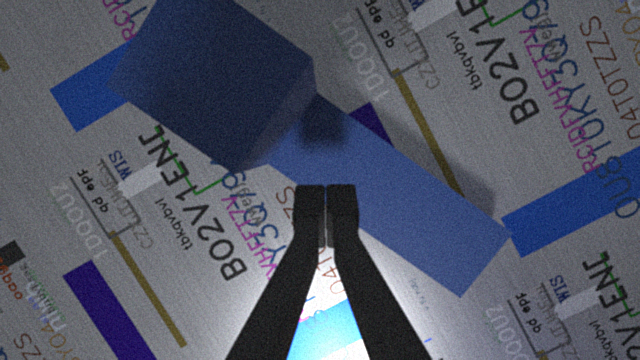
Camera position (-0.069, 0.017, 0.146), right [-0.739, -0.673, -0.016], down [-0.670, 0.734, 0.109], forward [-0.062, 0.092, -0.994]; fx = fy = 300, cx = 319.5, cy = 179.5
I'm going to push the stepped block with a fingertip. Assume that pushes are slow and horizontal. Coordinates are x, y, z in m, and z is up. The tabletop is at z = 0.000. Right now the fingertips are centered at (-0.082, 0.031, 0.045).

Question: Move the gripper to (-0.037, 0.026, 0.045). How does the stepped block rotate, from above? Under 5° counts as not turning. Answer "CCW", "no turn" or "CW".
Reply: CW
